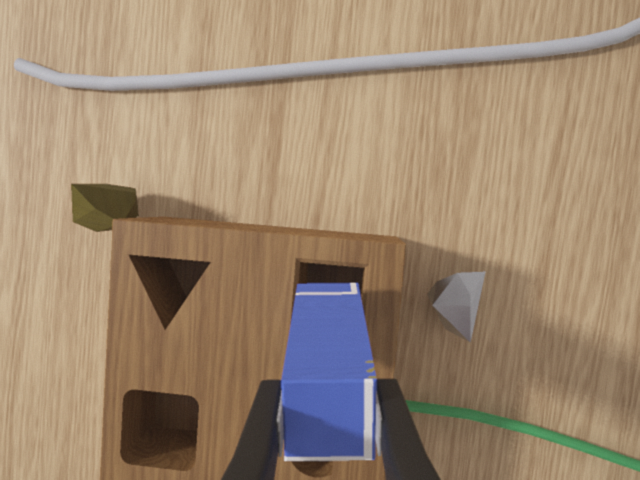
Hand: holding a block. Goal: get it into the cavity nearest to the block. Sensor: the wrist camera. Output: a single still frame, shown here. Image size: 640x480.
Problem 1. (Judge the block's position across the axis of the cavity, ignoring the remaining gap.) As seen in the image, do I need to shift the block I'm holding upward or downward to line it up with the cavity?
upward

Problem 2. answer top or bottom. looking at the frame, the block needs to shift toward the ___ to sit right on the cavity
top

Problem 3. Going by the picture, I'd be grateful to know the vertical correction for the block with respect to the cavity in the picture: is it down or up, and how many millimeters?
Up, 3.4 mm

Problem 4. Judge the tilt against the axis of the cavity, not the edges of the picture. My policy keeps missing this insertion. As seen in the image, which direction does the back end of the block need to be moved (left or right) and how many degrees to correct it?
Left, 4.1 degrees

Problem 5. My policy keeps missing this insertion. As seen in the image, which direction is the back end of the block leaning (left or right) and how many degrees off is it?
Right, 4.1 degrees

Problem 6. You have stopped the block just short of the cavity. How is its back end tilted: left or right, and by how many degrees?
Right, 4.1°

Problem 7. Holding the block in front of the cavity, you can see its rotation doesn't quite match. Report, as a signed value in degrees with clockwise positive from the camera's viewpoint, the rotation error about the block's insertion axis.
-5.0 degrees

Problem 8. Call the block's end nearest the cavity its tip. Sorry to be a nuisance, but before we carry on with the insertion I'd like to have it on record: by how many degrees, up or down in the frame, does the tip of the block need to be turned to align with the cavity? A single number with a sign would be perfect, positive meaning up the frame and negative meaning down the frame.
-10.8°

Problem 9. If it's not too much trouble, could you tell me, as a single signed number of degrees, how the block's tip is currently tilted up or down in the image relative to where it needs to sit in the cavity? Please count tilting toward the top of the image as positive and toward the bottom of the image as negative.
+10.8°
